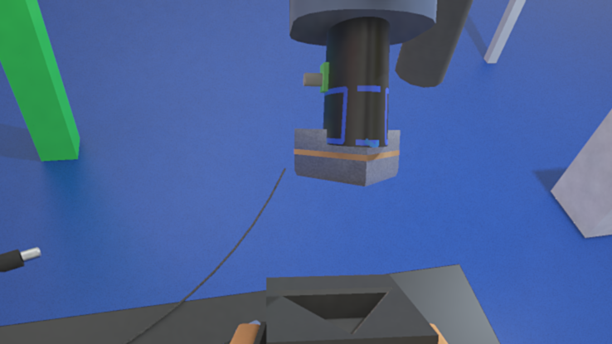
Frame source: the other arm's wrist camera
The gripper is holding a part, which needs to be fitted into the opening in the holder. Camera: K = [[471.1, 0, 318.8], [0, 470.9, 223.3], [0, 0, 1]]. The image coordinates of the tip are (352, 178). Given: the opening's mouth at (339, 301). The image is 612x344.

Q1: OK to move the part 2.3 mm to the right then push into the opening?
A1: No. That move goes the wrong way. Move the part 2.3 mm to the left. Then guide it straight in.
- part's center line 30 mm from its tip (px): (356, 29)
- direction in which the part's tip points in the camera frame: [-0.02, 0.98, 0.20]
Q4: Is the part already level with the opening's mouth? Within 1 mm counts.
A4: no
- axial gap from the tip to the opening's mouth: 27.8 mm
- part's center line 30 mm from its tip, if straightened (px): (355, 29)
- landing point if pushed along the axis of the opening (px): (349, 301)
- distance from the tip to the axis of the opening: 2.3 mm
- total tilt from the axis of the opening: 1°
